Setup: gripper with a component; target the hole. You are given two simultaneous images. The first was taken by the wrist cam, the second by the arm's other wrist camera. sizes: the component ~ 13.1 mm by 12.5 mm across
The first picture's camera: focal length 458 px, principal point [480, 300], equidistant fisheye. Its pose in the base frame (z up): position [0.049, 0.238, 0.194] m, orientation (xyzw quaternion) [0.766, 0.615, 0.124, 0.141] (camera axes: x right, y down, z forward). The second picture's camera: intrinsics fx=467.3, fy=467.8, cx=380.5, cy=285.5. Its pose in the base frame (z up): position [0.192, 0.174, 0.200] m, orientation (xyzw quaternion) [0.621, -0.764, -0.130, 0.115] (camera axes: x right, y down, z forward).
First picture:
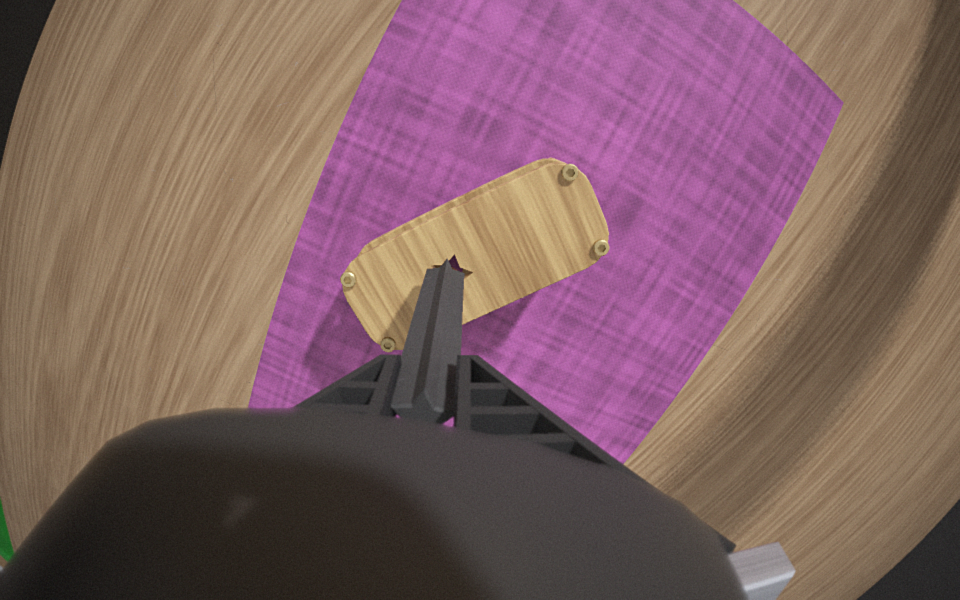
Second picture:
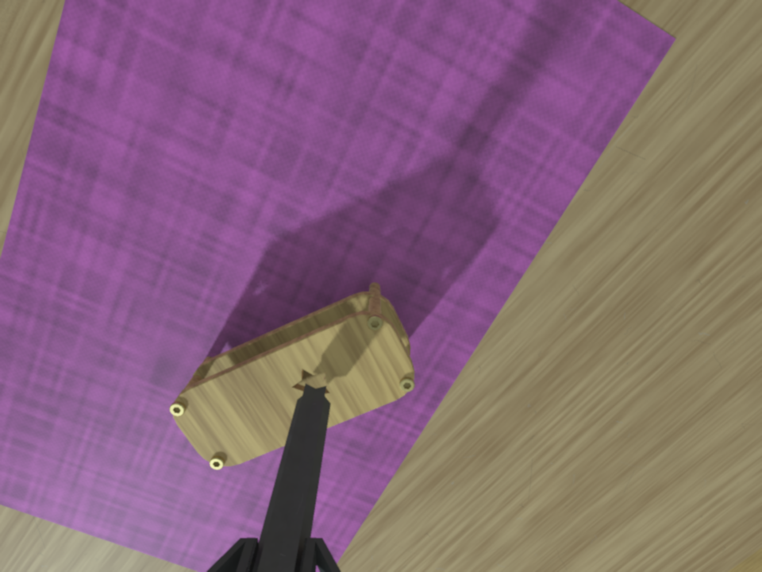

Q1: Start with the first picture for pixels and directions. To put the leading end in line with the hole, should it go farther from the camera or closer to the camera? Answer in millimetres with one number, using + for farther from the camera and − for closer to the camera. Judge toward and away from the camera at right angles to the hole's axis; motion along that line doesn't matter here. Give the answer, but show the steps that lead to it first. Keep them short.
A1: The first picture: leading end at [445, 276], hole at [450, 275]
The second picture: leading end at [314, 396], hole at [311, 384]
Let g be the gap along the axis, d the offset away from the first picture's camera, and s the offset to the right in the first picture
s ≈ -2.0 mm
In the first picture it looks 0.5 mm out along the axis: 0.32 g + 0.95 d + 0.02 s = 0.5
In the second picture it looks 3.9 mm out along the axis: 0.54 g - 0.84 d + 0.06 s = 3.9
Solving: g = 5.5 mm, d = -1.3 mm
Final answer: 1.3

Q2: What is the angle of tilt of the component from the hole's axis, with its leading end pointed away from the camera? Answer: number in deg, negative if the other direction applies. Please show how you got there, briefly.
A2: If it were straight, the component would be seen about 19° from end-on
It's seen about 19° from end-on
Its rear end leans 19 - 19 = 0°
Final answer: 0

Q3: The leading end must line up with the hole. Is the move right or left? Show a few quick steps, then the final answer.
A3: Leading end at [445, 276], hole at [450, 275]
Gap along the axis ≈ 5.5 mm
Pushed straight in, it lands at [445, 271]
Its miss has a component of 5.7 px left
Scale that way ≈ 2.78 px/mm
Offset = 5.7 / 2.78 = 2.1 mm
Final answer: right
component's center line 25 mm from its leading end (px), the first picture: [440, 303]
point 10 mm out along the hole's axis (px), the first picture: [449, 284]
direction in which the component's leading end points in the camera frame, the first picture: [-0.02, -0.37, 0.93]
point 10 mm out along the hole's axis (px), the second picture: [308, 399]
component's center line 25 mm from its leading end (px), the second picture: [306, 437]
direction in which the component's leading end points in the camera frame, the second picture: [-0.01, -0.34, 0.94]
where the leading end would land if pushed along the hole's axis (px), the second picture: [316, 388]

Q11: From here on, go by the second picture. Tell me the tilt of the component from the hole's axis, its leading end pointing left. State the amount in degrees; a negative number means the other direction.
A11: 0

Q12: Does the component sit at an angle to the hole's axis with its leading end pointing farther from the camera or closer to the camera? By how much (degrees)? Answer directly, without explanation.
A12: 0°
